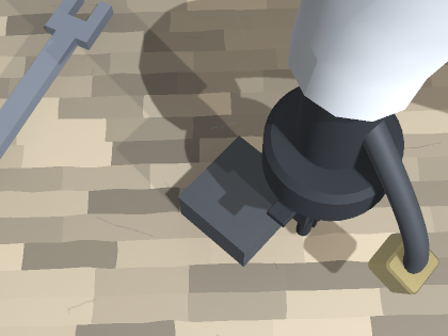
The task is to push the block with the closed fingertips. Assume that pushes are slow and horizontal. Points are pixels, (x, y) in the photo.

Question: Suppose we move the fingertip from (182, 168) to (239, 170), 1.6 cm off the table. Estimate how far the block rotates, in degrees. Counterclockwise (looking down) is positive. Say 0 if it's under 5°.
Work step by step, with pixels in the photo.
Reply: In the photo, it goes mostly right.
The center of mass is at (241, 201).
The push's line passes above the center of mass.
Pushing right, above the center of mass, turns it clockwise.
Answer: -19
